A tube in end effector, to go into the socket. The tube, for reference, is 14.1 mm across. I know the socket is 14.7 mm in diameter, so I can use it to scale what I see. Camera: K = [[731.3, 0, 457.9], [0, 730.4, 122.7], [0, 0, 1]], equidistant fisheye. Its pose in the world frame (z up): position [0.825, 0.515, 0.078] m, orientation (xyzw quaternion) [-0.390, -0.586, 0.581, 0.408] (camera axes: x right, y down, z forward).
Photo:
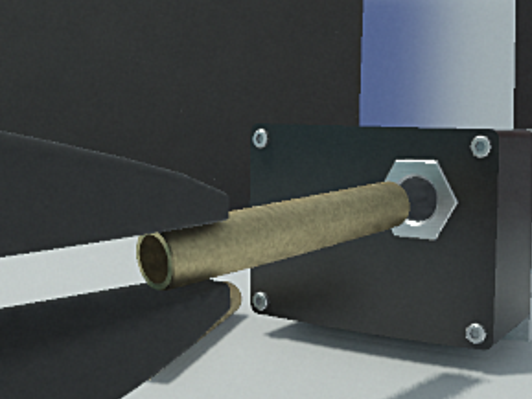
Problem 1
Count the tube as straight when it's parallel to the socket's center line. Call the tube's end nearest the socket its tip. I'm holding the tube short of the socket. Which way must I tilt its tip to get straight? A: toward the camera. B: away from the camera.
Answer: B

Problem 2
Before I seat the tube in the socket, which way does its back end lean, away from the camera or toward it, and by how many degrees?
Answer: Away from the camera, by 10 degrees.

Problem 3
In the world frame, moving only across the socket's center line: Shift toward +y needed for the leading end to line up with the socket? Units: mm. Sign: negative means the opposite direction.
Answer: 1.0

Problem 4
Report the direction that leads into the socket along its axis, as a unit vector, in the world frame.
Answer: [-1.00, 0.00, 0.00]

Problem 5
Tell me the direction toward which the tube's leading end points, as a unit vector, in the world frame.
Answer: [-0.99, 0.15, 0.07]

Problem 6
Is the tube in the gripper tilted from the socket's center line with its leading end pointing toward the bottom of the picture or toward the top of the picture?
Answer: up

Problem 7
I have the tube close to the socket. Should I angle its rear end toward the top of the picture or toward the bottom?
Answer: Top

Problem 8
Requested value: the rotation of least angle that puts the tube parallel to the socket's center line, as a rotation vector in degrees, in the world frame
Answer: [0, -4, 9]

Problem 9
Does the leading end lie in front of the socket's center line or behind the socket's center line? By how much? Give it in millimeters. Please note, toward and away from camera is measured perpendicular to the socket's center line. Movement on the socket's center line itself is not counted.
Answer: 1.1 mm behind

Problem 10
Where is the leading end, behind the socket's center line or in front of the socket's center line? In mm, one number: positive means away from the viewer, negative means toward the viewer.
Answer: 1.1
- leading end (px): (390, 204)
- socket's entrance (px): (414, 199)
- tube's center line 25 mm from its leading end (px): (337, 217)
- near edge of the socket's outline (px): (435, 195)
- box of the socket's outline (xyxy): [394, 176, 435, 222]
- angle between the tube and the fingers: 9°
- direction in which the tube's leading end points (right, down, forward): [0.50, -0.05, 0.86]
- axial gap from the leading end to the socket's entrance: 15.6 mm
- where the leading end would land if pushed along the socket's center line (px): (412, 200)
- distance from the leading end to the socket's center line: 1.1 mm
